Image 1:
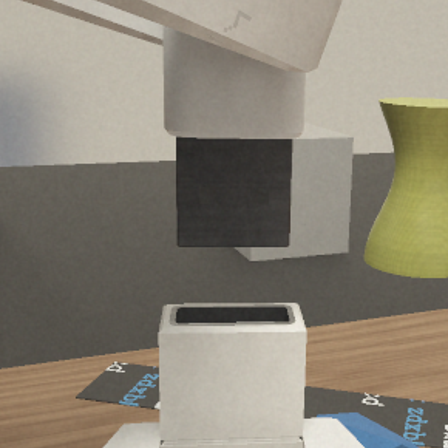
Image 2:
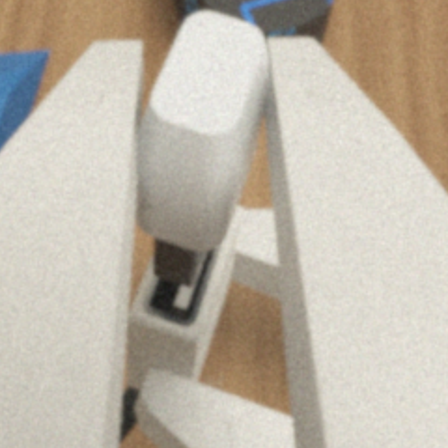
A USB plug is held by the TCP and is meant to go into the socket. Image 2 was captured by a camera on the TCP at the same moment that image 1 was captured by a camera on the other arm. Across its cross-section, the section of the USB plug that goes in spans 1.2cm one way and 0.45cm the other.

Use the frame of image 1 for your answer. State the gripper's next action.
It's lined up and straight, so slide it straight in.
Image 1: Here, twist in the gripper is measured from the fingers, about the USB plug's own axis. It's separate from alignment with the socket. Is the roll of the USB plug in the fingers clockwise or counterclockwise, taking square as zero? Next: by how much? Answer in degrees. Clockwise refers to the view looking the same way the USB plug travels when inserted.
Clockwise, 20°
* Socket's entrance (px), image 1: (232, 315)
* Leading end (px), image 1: (233, 242)
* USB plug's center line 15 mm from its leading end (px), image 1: (234, 103)
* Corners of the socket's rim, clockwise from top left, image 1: (177, 307), (286, 306), (290, 322), (174, 324)
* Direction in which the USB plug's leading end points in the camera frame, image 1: [-0.03, 0.97, 0.26]
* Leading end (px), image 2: (192, 227)
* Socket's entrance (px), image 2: (188, 259)
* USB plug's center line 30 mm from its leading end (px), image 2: (208, 81)
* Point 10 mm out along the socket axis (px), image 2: (192, 221)
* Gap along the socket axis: 8.5 mm
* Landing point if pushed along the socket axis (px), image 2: (188, 259)
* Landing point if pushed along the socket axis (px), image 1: (232, 315)
